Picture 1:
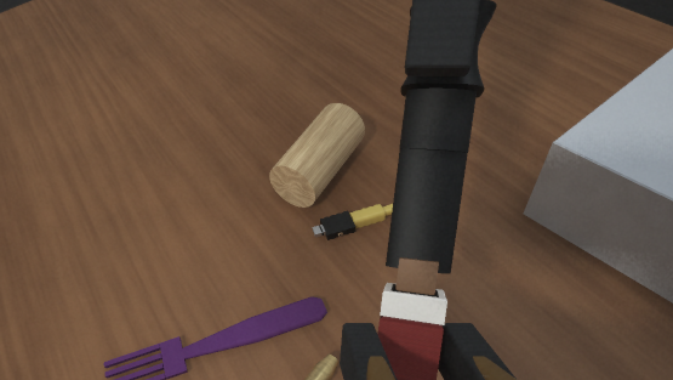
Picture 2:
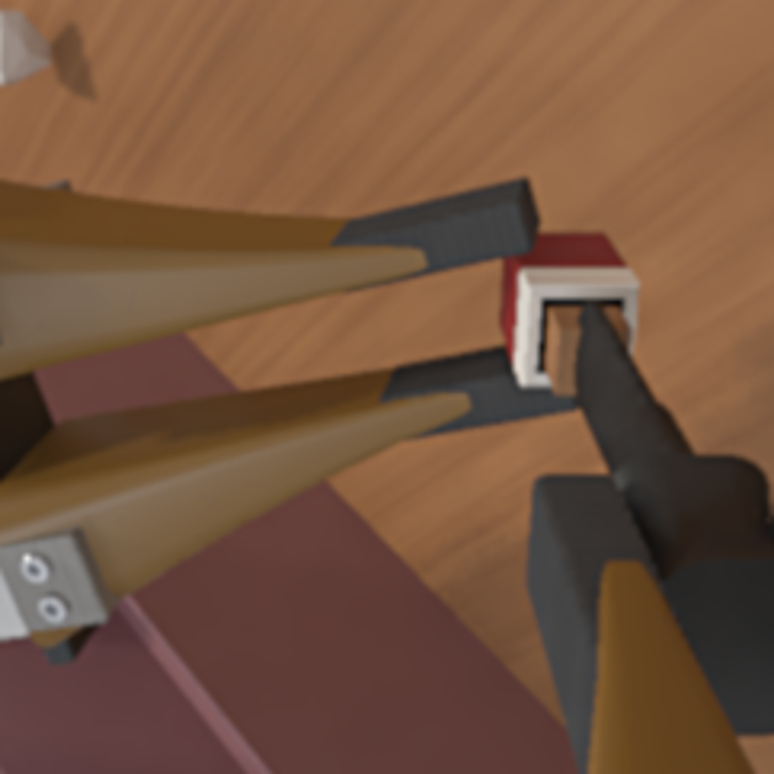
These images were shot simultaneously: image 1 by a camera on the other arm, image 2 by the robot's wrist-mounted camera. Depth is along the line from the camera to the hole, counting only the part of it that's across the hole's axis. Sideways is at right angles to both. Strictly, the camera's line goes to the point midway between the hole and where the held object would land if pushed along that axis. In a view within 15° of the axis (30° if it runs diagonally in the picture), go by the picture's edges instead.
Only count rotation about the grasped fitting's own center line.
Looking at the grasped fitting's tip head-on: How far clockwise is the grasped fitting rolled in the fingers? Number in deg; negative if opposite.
0
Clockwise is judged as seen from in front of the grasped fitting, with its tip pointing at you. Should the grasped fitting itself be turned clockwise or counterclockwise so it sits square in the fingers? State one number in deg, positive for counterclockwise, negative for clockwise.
0
